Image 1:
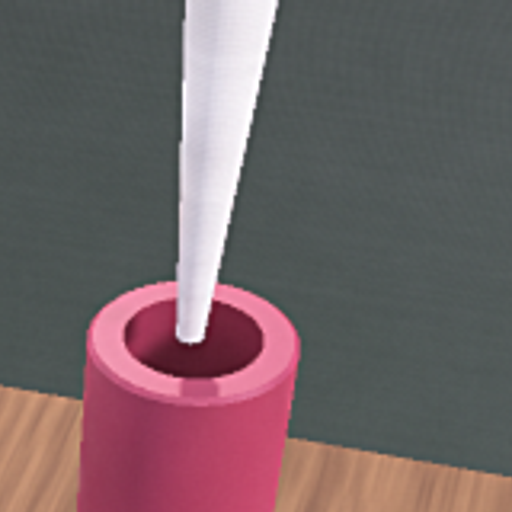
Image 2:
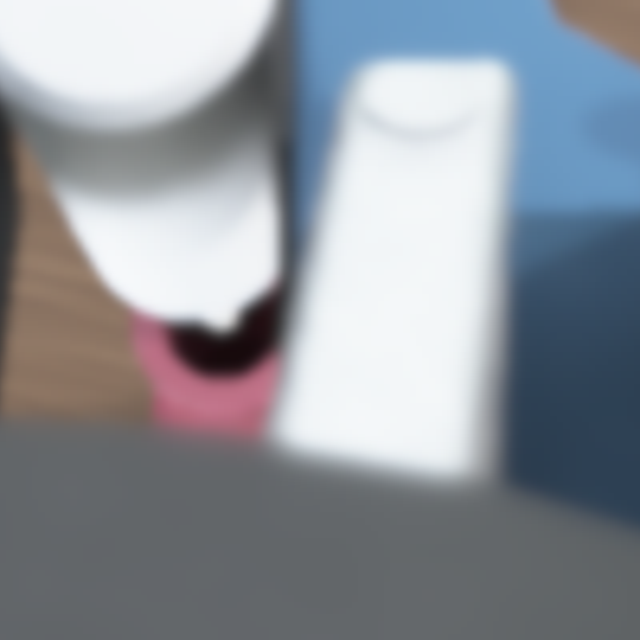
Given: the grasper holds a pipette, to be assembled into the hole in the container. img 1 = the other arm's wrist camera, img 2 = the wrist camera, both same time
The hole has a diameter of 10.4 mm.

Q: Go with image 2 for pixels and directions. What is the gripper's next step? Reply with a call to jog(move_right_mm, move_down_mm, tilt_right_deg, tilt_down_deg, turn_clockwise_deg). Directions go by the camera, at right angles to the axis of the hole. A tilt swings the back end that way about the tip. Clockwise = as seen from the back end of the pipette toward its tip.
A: jog(0.0, 0.3, 0, -1, 0)
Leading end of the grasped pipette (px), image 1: [189, 335]
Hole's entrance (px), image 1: [193, 337]
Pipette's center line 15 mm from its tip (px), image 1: [212, 150]
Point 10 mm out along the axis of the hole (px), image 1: [206, 217]
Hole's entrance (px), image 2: [222, 320]
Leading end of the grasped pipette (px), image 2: [222, 316]
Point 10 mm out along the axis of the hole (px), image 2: [217, 303]
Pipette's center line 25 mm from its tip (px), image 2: [209, 274]
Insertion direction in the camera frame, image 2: [0.03, 0.20, 0.98]
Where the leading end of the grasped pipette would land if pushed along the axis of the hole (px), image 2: [222, 316]
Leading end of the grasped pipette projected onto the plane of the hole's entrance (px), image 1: [189, 337]
